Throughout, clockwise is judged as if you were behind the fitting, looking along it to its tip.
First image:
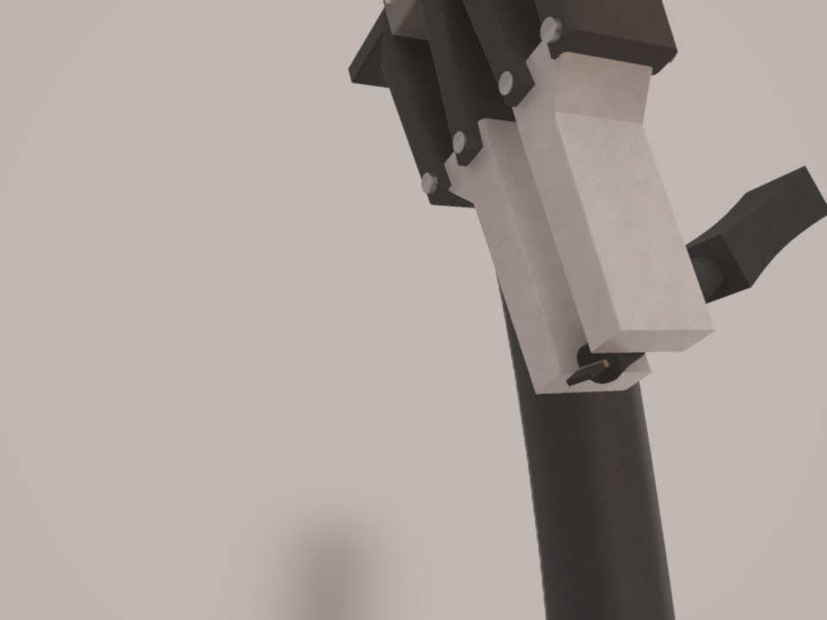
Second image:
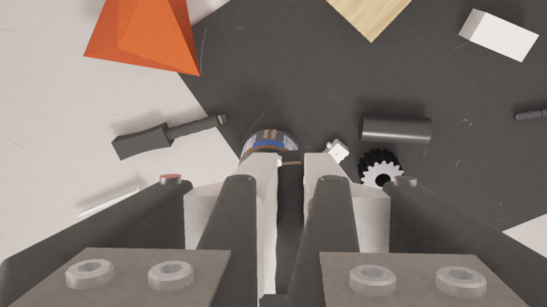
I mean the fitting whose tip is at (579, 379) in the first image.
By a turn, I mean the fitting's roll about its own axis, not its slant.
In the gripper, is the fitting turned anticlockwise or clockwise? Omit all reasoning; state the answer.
anticlockwise
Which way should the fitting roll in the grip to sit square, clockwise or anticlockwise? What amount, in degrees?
12.4° clockwise
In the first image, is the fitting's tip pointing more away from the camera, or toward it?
toward
